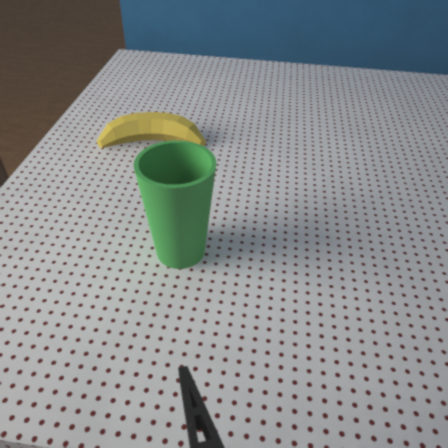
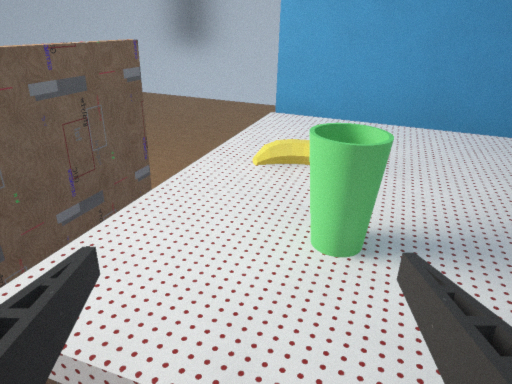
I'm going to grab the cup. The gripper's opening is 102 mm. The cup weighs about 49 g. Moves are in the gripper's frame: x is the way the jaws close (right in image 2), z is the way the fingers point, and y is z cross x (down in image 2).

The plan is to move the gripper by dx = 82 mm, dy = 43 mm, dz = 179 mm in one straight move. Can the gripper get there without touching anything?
Yes.

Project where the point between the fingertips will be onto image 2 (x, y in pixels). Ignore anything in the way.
(350, 180)

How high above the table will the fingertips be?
49 mm

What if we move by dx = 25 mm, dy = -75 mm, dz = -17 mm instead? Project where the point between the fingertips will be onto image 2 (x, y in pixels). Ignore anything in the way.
(372, 23)

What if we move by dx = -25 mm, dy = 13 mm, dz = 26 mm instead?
(188, 250)

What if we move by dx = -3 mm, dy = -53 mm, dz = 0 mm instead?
(244, 107)

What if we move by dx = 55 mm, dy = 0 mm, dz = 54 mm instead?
(367, 198)

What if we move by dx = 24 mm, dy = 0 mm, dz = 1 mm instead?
(319, 263)

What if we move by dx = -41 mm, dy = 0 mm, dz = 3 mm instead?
(129, 256)

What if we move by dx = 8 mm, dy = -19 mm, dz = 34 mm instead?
(271, 174)
